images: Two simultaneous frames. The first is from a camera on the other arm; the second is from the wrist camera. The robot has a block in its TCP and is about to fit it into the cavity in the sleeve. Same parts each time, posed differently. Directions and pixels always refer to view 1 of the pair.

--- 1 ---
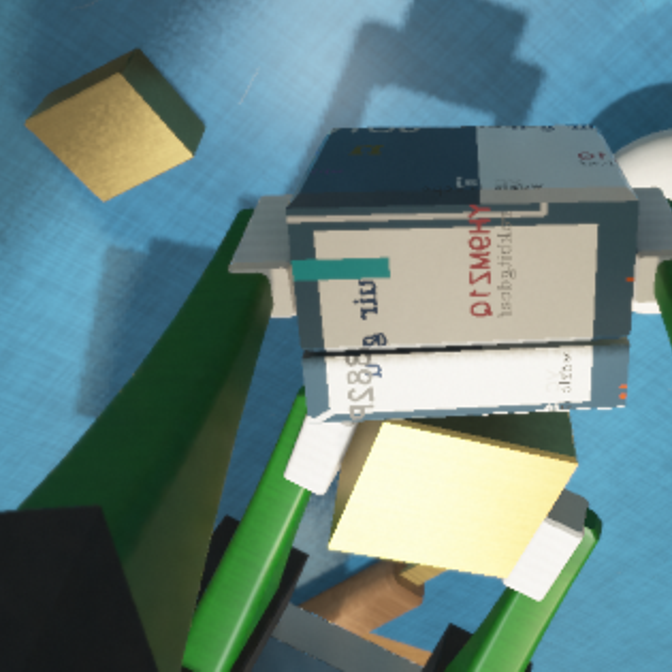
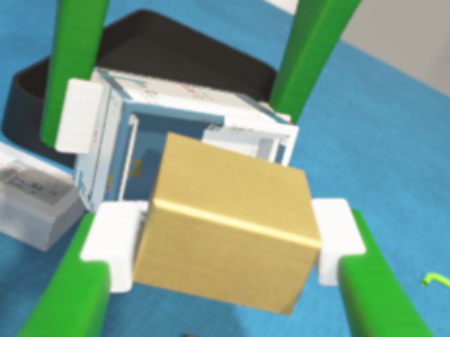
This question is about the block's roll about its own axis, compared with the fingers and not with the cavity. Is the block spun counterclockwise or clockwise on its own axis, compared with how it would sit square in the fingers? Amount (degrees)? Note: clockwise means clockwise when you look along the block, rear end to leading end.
clockwise, 17.9 degrees
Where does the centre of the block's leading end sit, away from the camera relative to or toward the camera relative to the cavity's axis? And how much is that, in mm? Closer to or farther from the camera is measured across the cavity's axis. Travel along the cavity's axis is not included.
toward, 1 mm
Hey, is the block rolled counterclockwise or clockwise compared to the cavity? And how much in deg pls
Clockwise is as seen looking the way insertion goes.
clockwise, 1.7 degrees
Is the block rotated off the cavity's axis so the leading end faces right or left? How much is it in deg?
right, 21.3 degrees
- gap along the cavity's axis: 6 mm

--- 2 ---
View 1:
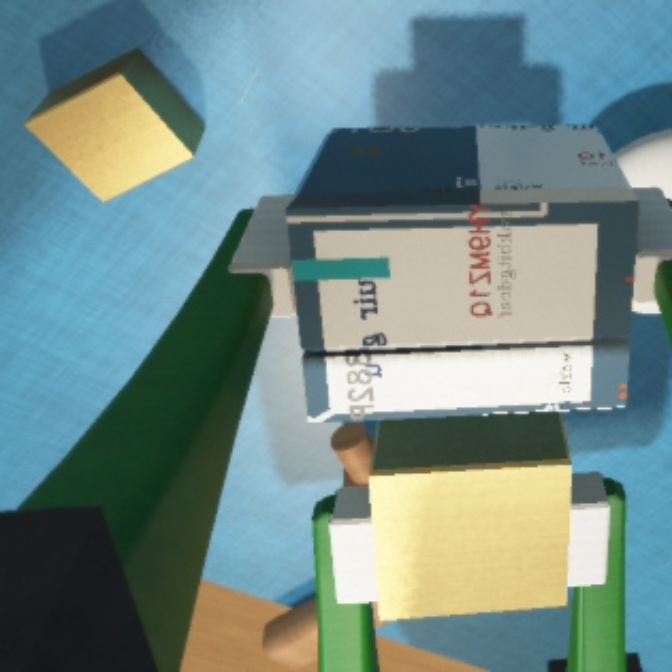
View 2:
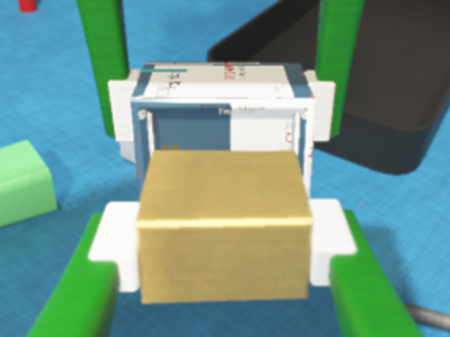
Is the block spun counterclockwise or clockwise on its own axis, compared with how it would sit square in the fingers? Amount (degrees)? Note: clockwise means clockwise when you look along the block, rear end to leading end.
0.0 degrees
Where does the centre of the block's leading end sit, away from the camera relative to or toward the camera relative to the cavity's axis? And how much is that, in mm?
0 mm
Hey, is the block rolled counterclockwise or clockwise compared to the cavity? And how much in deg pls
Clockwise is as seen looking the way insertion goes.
0.0 degrees
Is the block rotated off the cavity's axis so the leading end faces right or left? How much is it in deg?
0.0 degrees
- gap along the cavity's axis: 11 mm

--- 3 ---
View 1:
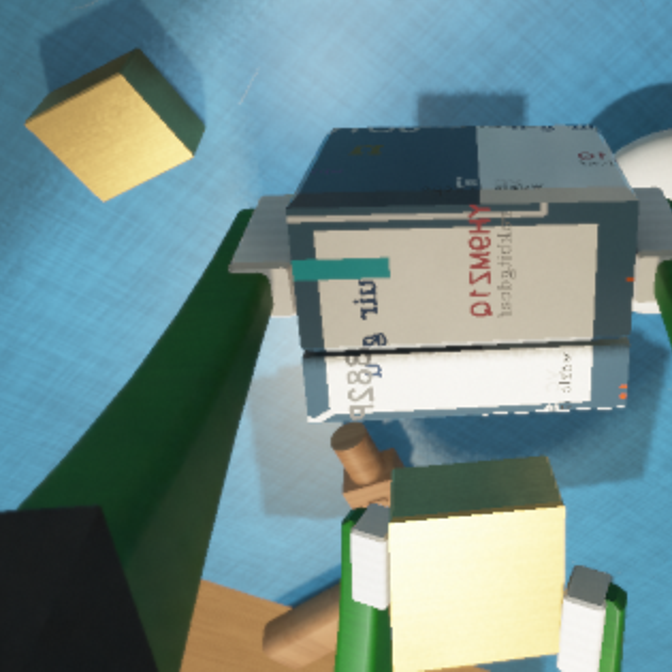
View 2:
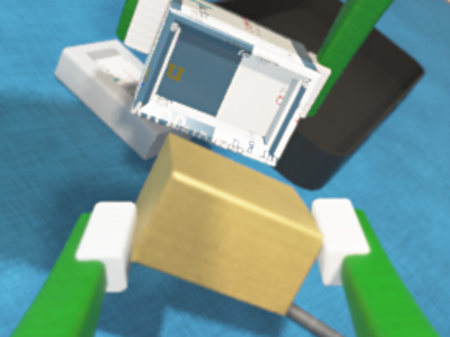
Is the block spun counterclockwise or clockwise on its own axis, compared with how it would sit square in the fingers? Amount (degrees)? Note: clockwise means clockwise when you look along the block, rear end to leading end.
clockwise, 26.6 degrees
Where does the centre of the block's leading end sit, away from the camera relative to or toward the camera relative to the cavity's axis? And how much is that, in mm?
away, 9 mm
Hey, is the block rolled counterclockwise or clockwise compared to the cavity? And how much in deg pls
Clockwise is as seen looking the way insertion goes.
clockwise, 3.8 degrees
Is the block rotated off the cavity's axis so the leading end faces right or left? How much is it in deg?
right, 0.4 degrees
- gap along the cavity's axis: 29 mm

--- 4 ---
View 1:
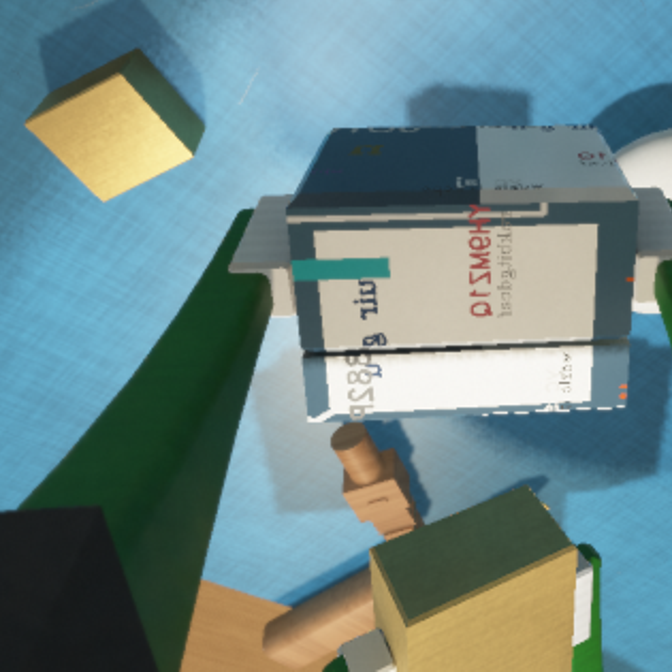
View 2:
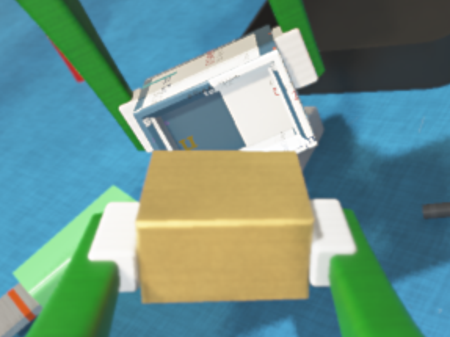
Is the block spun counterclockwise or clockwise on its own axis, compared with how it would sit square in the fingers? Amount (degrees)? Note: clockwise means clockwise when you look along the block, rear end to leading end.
0.0 degrees
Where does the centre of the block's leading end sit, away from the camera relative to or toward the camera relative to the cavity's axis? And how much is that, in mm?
toward, 2 mm
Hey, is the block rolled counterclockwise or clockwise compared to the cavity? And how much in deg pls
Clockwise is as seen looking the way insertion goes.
clockwise, 24.6 degrees
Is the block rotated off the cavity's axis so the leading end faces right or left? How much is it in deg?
right, 0.2 degrees
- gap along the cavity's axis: 30 mm

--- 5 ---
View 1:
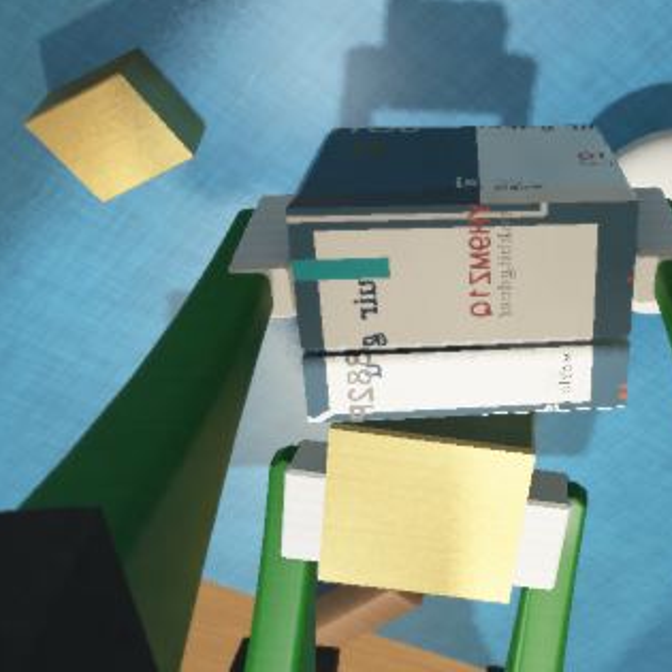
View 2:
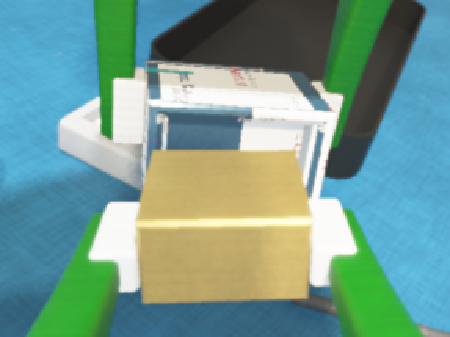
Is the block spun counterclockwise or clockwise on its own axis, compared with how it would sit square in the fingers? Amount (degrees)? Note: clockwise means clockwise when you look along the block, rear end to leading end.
0.0 degrees
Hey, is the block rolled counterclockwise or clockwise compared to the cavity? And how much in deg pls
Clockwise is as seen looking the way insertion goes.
counterclockwise, 6.5 degrees
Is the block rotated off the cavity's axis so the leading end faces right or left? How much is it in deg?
right, 7.8 degrees
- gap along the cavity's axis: 7 mm

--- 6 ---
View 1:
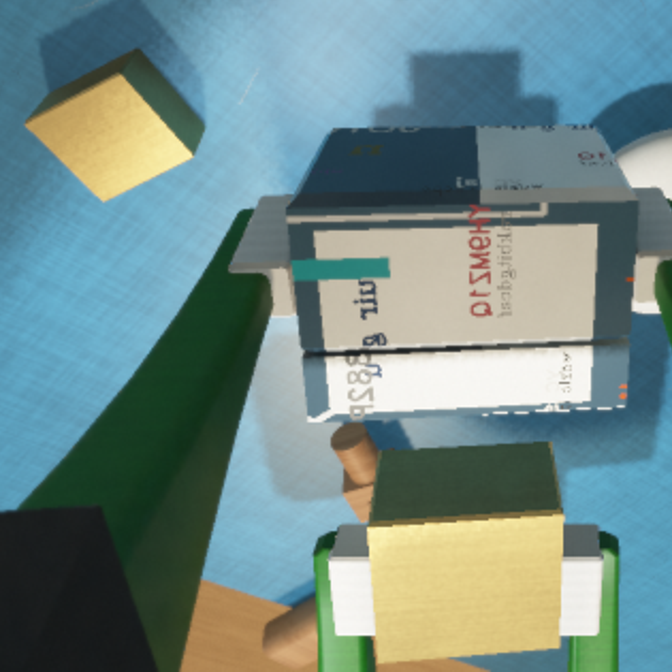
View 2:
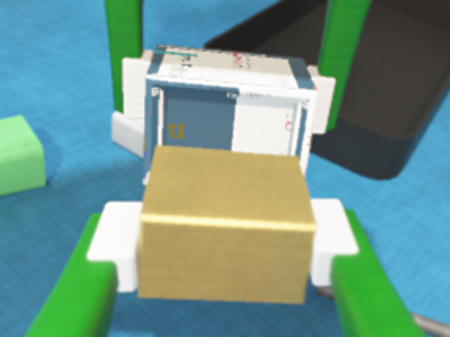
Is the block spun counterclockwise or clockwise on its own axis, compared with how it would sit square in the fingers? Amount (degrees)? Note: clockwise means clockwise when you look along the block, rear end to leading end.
clockwise, 5.1 degrees
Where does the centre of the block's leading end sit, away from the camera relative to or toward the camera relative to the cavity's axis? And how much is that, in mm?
0 mm
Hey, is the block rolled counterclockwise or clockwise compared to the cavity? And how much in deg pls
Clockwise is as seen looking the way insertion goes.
0.0 degrees
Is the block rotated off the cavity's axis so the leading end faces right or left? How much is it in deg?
0.0 degrees
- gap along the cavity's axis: 20 mm
